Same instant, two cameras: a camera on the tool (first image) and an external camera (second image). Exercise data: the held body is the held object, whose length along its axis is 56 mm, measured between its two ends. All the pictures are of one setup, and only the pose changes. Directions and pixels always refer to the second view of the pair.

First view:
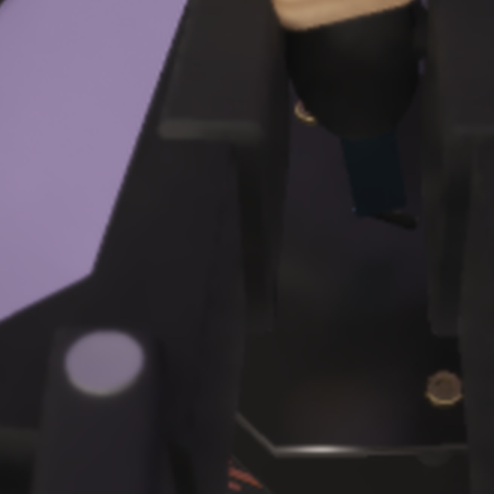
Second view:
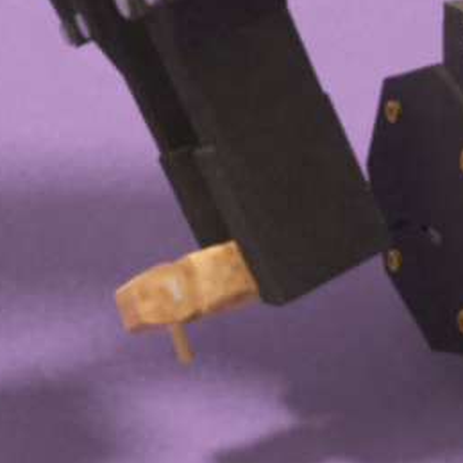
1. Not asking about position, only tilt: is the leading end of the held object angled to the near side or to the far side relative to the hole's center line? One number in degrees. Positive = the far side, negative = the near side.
7
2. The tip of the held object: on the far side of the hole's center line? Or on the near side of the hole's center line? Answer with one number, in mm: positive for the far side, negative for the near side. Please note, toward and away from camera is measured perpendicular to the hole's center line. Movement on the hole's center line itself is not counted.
-1.5
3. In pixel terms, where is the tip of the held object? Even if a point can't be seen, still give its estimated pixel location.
(403, 224)
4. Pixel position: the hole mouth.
(430, 233)

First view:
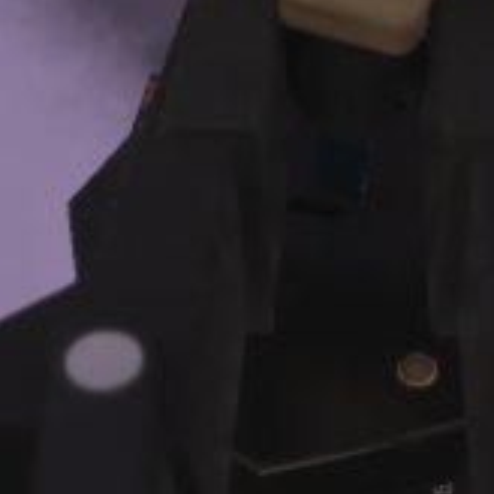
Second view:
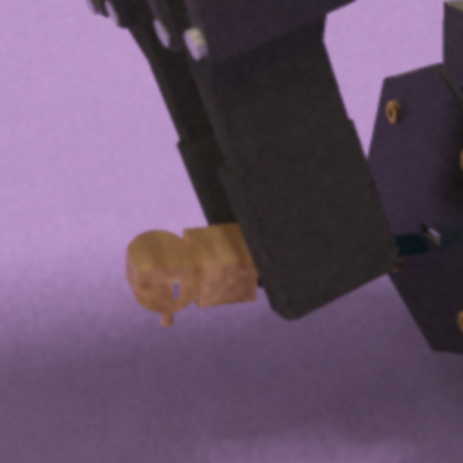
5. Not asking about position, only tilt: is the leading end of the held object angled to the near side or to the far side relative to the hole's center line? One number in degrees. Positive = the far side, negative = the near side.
-1
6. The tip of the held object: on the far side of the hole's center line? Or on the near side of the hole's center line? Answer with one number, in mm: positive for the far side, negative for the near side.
3.0
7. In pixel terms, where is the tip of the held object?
(423, 242)
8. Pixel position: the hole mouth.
(430, 233)

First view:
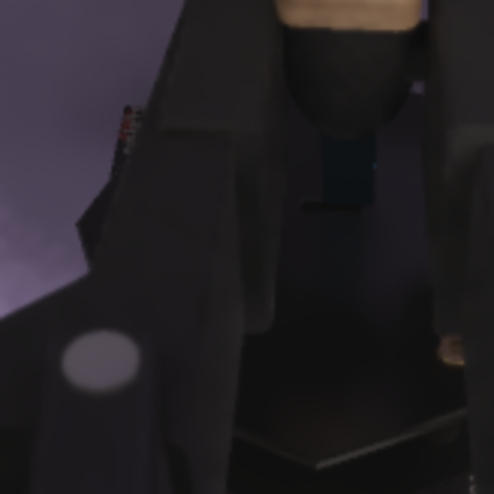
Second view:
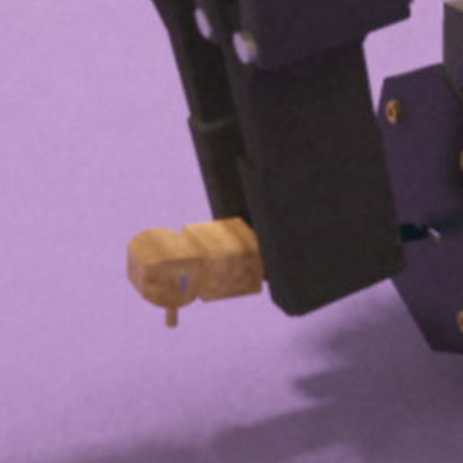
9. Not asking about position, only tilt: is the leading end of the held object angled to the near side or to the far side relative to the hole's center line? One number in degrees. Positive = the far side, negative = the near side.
4
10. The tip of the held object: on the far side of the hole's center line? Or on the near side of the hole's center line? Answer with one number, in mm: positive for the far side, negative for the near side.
1.8
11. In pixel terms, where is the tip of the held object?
(419, 230)
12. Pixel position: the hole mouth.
(430, 233)

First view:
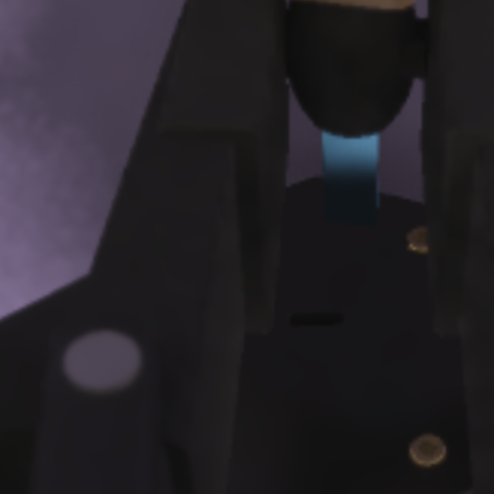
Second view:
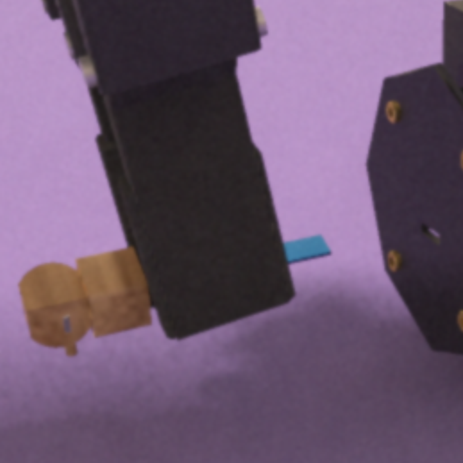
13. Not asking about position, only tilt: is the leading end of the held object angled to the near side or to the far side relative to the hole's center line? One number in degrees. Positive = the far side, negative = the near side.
-7
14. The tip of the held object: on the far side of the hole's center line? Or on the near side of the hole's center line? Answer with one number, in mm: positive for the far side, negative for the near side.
6.1
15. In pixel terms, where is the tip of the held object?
(326, 244)
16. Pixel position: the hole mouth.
(430, 233)

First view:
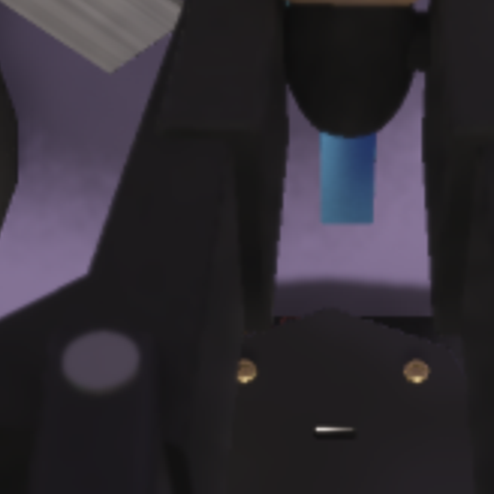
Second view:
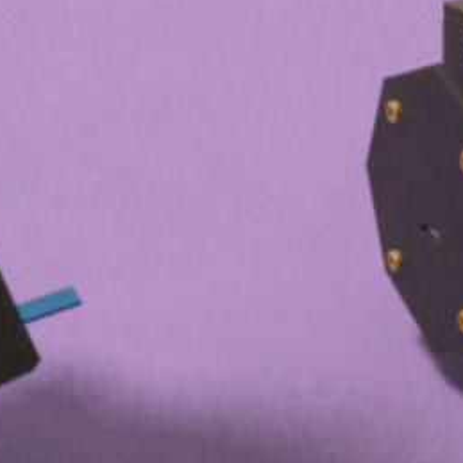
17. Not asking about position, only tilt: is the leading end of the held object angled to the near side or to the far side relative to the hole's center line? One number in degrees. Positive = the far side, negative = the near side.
-4
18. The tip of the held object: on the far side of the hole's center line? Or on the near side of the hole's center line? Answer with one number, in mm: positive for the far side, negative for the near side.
0.8
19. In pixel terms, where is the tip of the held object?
(77, 294)
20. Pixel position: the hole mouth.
(430, 233)
